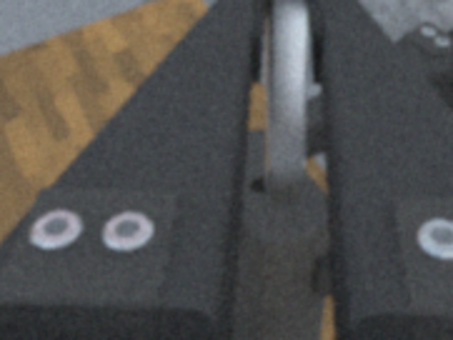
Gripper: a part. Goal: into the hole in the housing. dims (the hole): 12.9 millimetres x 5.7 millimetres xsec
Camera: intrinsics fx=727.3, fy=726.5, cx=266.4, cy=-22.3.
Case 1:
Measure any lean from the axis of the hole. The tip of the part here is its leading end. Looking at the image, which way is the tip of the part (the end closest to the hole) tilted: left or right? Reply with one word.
right
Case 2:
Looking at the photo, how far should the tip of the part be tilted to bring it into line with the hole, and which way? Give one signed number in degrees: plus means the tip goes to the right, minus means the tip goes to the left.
-3°
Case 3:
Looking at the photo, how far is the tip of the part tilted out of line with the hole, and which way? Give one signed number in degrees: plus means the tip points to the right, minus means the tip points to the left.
3°
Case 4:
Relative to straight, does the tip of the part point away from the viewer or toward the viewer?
toward
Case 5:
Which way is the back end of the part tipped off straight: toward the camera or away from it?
The back end is tipped away from the camera.
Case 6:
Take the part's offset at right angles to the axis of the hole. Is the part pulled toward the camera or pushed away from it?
pulled
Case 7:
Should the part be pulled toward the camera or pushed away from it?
pushed
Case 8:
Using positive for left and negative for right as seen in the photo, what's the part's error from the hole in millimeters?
-4.3 mm
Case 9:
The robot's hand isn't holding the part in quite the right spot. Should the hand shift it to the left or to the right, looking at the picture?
It should shift it to the left.
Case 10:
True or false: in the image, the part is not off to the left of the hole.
True
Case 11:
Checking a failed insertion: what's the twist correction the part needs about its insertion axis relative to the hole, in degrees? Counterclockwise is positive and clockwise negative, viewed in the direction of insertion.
15°
